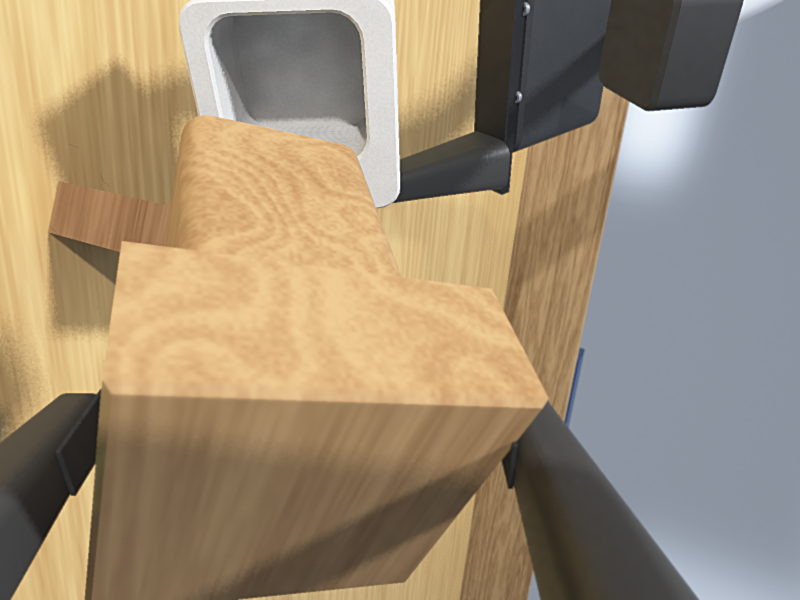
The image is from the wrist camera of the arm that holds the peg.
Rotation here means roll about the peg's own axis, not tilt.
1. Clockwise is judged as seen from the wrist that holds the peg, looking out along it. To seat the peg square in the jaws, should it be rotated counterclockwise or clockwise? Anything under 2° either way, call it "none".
counterclockwise
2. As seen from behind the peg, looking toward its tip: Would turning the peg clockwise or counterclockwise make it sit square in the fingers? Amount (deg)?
counterclockwise, 21°
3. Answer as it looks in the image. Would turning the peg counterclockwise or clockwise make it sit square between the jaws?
counterclockwise
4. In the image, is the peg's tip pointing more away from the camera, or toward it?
away
